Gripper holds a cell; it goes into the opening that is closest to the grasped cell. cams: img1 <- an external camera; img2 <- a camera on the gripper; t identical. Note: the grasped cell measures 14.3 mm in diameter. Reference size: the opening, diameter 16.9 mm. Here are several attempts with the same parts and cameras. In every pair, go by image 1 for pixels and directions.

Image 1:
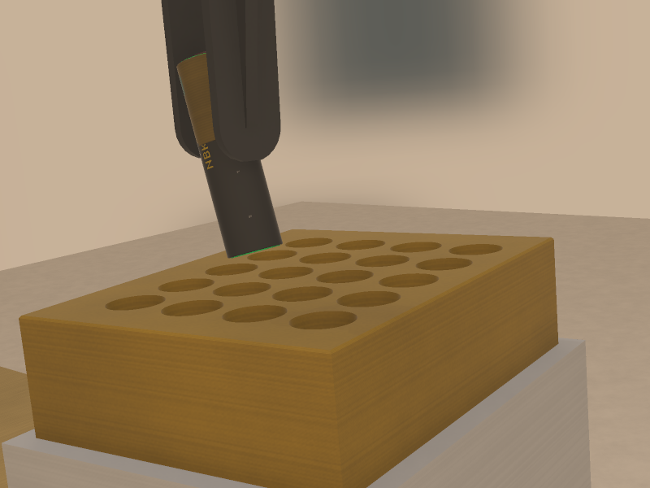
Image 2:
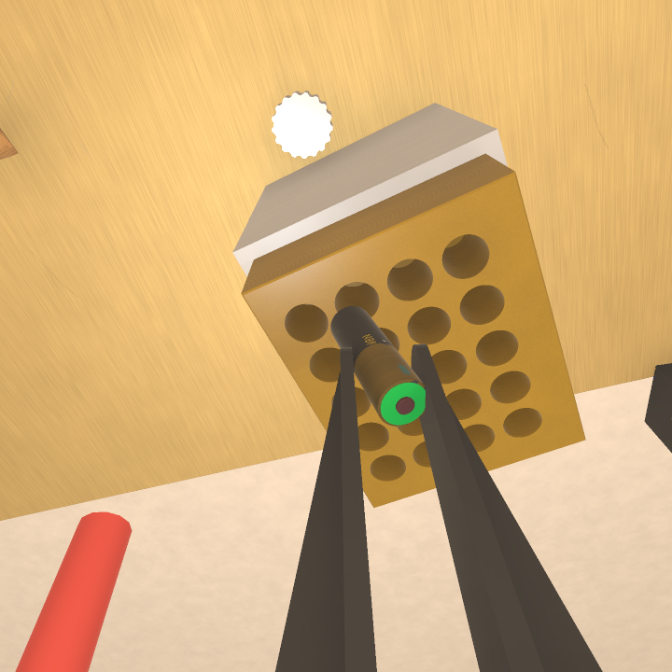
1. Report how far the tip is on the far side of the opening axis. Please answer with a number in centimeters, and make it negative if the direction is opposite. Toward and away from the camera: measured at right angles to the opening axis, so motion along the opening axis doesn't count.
-0.27
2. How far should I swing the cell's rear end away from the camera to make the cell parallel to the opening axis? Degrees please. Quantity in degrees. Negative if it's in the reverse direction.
-11
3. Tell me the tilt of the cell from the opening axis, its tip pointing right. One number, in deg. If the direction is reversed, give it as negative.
+9
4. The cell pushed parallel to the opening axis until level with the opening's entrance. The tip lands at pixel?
[261, 315]
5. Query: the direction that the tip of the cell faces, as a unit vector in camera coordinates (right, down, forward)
[0.26, 0.97, 0.00]

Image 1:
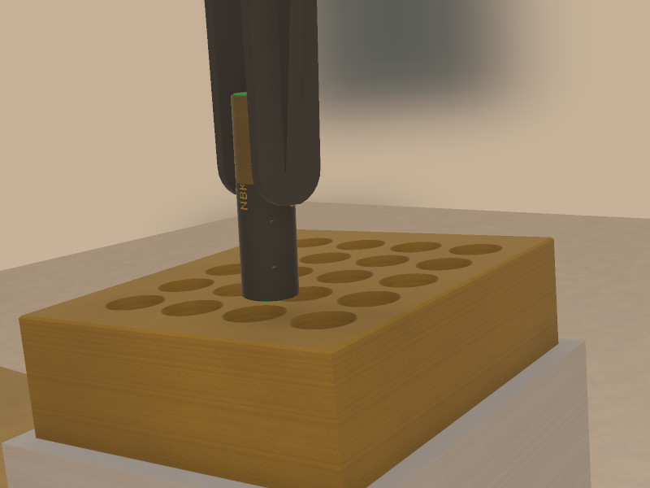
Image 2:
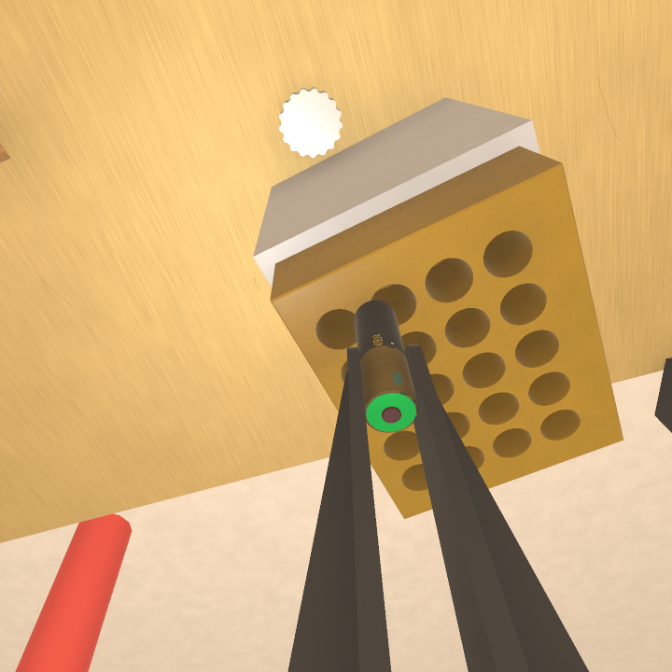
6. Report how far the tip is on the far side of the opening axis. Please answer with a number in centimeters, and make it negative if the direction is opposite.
-0.57
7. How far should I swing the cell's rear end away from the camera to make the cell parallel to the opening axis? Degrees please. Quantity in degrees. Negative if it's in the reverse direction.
+1
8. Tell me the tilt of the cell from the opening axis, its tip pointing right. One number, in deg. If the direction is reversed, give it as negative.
-3
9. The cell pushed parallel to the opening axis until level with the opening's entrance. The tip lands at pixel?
[273, 317]
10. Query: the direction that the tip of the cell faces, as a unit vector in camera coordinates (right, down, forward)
[0.04, 0.98, 0.20]

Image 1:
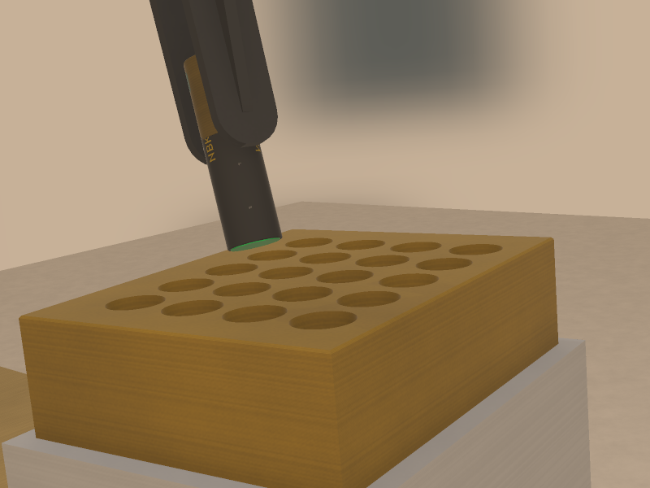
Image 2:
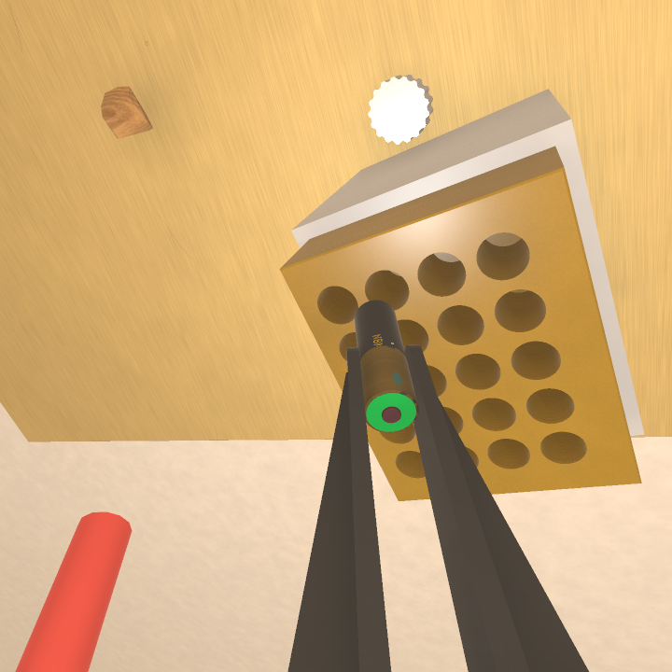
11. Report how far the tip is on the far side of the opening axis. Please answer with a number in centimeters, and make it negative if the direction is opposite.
+0.07
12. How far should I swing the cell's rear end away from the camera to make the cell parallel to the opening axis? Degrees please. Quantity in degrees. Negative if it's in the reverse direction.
-16
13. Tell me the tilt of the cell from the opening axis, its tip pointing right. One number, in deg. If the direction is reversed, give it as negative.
+8
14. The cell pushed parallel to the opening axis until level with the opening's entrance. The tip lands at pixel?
[262, 312]
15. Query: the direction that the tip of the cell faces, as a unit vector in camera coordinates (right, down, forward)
[0.24, 0.97, -0.09]
